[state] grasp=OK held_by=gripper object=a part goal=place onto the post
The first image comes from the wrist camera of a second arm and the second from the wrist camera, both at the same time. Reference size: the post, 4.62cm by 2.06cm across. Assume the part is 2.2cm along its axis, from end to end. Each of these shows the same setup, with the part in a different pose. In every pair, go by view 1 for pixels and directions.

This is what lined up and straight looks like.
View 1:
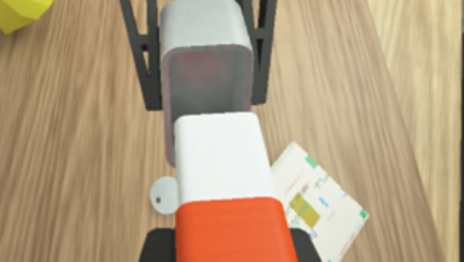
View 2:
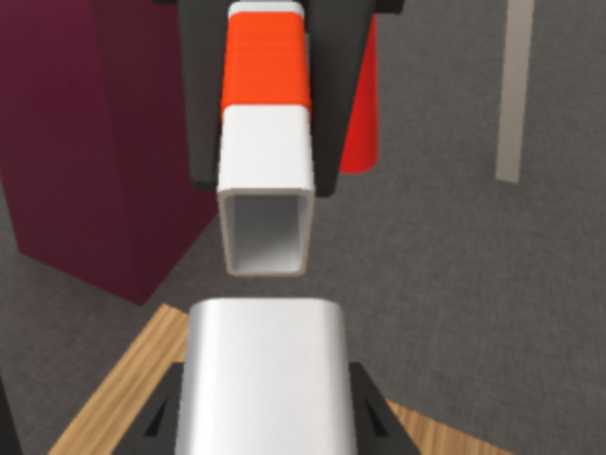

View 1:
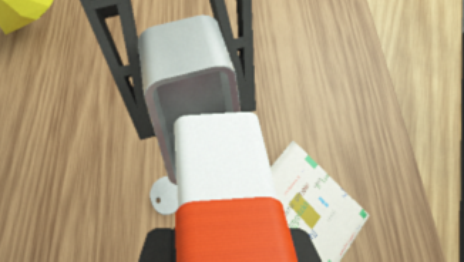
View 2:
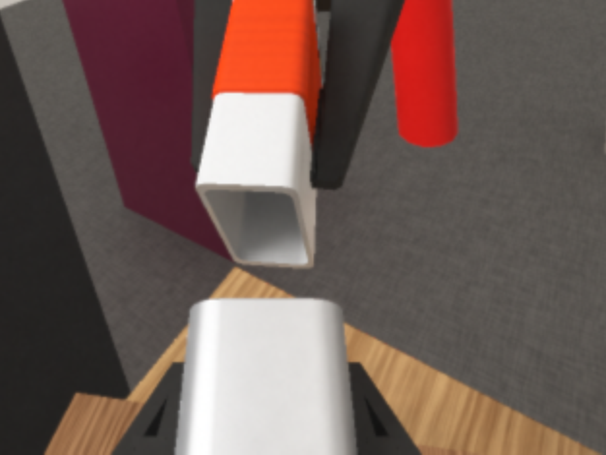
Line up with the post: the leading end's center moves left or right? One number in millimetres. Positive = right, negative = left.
+2.9
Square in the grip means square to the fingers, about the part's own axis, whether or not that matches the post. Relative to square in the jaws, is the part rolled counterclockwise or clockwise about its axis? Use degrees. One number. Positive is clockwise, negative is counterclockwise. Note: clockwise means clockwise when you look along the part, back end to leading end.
0
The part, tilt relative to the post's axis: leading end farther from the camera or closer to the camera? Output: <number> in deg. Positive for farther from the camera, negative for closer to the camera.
+4
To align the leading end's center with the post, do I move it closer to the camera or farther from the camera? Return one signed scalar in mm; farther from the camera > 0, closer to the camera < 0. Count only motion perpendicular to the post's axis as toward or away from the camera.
-6.2

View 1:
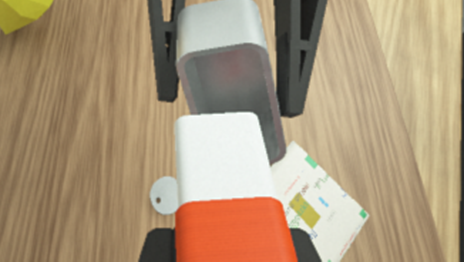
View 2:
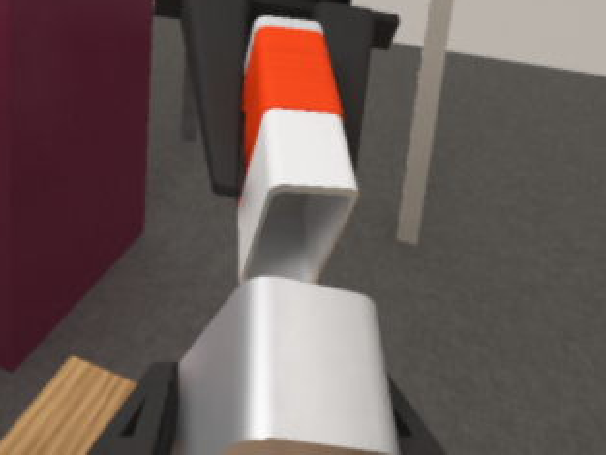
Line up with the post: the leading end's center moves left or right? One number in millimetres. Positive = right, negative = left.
-8.3
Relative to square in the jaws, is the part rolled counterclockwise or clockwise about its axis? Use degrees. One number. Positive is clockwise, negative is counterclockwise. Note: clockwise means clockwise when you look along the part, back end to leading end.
+22
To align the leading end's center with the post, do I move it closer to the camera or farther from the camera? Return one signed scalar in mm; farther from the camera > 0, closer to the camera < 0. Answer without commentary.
-1.6

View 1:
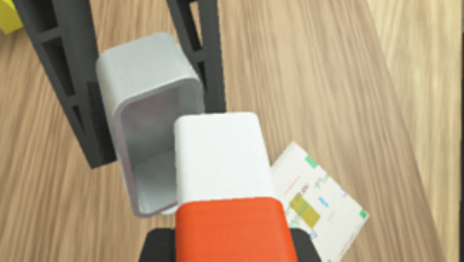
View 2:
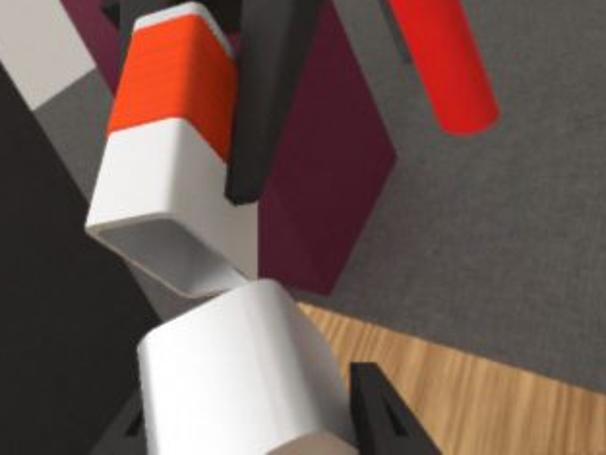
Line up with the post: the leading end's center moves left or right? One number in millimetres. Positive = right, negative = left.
+13.3
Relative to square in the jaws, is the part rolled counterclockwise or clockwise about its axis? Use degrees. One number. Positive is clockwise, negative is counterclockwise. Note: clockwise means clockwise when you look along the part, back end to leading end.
-19
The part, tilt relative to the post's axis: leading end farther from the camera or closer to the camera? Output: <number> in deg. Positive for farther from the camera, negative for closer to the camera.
-1
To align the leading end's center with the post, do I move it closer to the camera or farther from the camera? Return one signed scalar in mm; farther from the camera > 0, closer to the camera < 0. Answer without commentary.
-8.3

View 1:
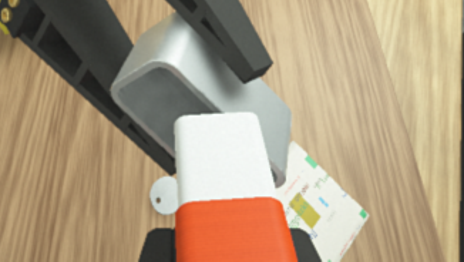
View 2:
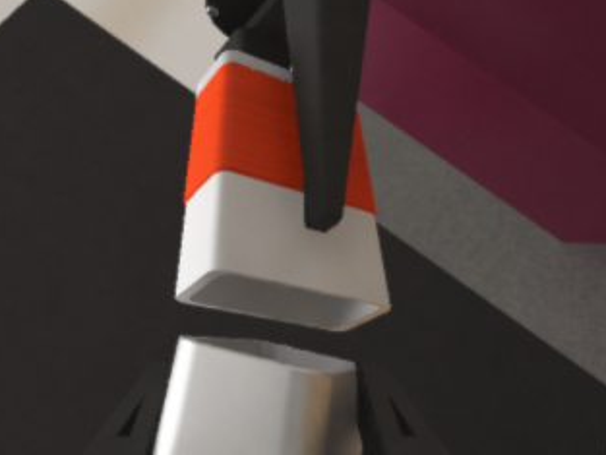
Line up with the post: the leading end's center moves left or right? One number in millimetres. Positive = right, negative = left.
+4.0
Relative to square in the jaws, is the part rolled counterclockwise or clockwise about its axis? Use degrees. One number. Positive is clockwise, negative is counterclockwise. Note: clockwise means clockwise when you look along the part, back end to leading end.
-17
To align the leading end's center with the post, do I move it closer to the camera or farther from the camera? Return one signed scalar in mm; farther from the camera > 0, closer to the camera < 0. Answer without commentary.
+3.5

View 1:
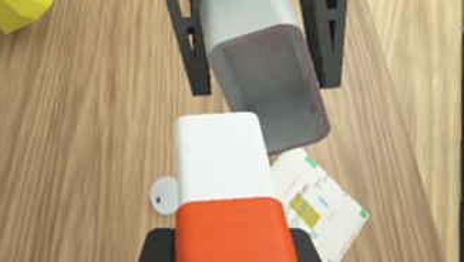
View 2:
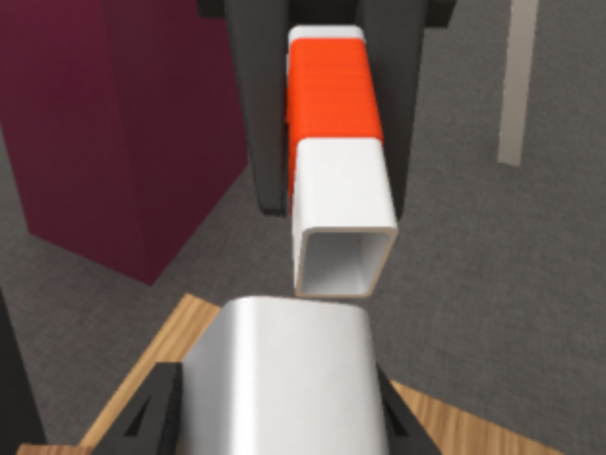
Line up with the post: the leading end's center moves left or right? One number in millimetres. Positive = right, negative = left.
-20.3
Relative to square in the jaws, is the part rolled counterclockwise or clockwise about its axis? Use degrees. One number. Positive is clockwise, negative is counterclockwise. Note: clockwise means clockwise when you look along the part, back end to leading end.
+18
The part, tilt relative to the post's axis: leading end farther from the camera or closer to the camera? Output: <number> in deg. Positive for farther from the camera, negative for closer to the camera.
+2
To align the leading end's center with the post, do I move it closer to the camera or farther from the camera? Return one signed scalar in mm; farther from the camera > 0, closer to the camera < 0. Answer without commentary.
+5.2
